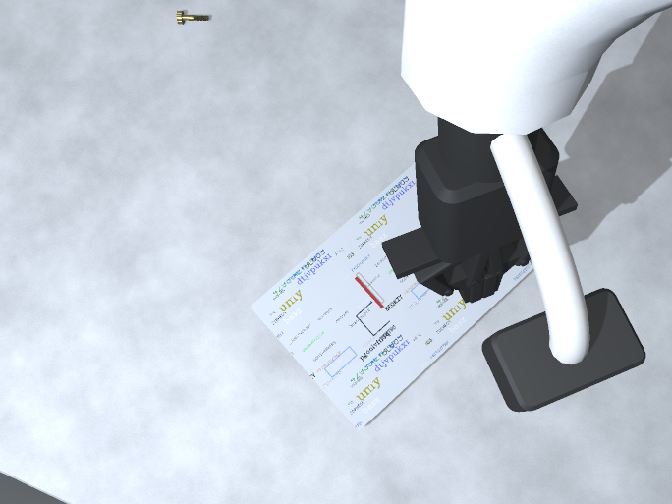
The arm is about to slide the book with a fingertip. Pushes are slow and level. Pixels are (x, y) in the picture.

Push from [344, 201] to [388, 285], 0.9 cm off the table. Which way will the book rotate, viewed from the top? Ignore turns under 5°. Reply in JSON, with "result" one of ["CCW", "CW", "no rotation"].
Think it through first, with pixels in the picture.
In the picture, it goes mostly down.
The center of mass is at [392, 288].
The push's line passes through the center of mass.
Pushing down, through the center of mass, slides it with almost no turn.
Answer: {"result": "no rotation"}
